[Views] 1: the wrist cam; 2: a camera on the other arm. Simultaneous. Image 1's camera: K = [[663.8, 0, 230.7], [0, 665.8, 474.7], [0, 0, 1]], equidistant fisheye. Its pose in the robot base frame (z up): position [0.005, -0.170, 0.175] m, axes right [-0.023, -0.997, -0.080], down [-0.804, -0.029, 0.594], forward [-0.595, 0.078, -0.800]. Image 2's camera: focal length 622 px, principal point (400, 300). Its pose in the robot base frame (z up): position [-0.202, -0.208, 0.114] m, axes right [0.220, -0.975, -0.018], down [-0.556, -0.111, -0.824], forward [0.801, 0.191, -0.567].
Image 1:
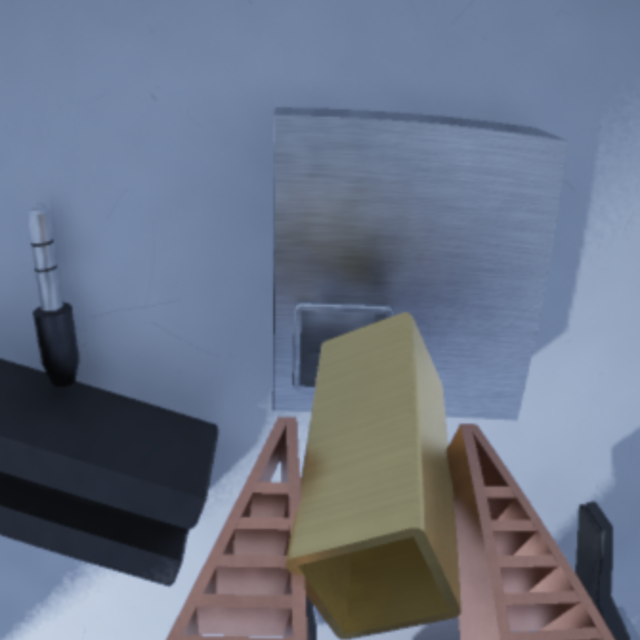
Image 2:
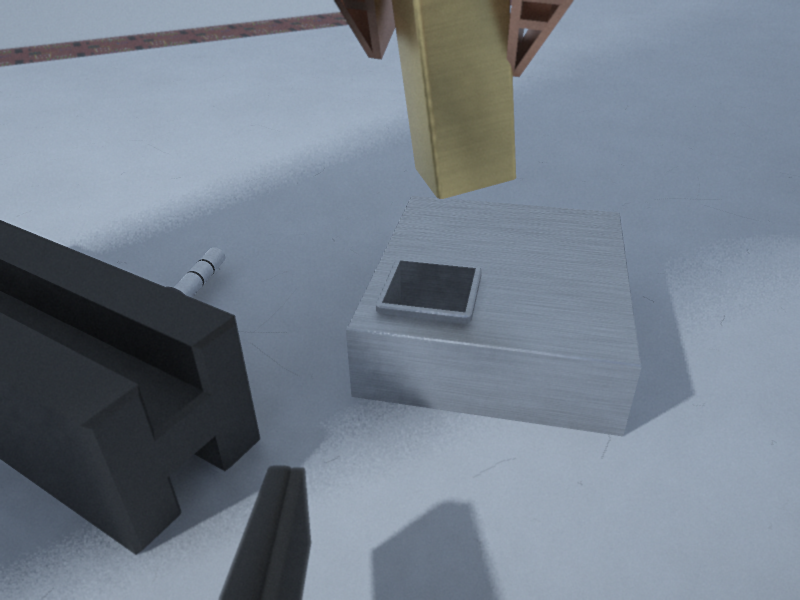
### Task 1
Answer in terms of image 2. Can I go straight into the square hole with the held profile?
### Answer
No. Swing the held profile's back end 7 deg right and 4 deg farther from the camera, pivoting on its tip. Twist it 28 deg clockwise, as seen from its back end. Shift the held profile 8 mm left and 9 mm closer to the camera. Then guide it straight in.
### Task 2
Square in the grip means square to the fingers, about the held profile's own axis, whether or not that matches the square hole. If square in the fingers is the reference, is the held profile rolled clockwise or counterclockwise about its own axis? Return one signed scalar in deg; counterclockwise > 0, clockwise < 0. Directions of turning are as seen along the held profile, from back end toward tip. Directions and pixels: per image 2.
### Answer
+32
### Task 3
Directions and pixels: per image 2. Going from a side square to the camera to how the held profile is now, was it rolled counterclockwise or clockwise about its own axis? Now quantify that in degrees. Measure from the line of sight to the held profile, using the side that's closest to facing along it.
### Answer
18 deg counterclockwise
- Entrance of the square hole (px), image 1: (342, 350)
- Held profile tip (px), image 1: (383, 366)
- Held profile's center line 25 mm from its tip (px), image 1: (382, 440)
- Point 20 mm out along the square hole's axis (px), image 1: (347, 389)
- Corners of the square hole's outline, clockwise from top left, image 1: (301, 310), (387, 313), (379, 389), (298, 386)
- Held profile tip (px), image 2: (463, 172)
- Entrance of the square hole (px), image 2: (430, 284)
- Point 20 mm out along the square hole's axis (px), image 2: (431, 215)
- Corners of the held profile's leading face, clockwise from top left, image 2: (413, 166), (486, 147), (518, 178), (438, 200)
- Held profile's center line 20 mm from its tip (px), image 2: (456, 92)
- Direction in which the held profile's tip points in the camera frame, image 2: [0.14, 0.78, 0.61]
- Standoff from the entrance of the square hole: 28 mm
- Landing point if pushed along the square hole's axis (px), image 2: (459, 267)
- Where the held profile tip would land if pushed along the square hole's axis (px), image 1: (369, 315)
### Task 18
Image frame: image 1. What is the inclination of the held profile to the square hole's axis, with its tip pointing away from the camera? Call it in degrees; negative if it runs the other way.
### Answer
-3
